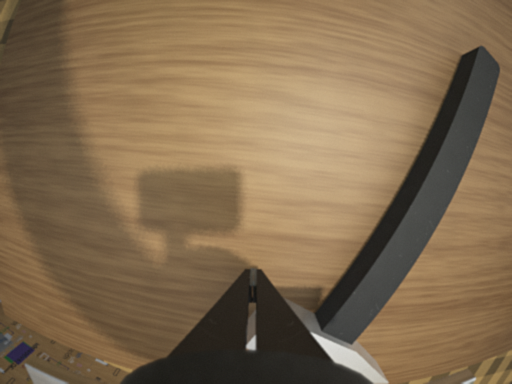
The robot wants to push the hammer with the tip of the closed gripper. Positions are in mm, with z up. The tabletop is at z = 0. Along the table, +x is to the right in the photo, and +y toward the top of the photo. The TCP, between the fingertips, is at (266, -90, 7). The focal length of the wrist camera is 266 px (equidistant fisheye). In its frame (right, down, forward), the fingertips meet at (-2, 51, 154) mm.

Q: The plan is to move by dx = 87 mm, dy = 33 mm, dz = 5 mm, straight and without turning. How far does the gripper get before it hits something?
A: About 74 mm

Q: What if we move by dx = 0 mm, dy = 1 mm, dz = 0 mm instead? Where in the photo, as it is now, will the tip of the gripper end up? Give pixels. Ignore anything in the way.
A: (253, 274)

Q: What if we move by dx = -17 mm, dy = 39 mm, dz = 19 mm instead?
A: (219, 219)
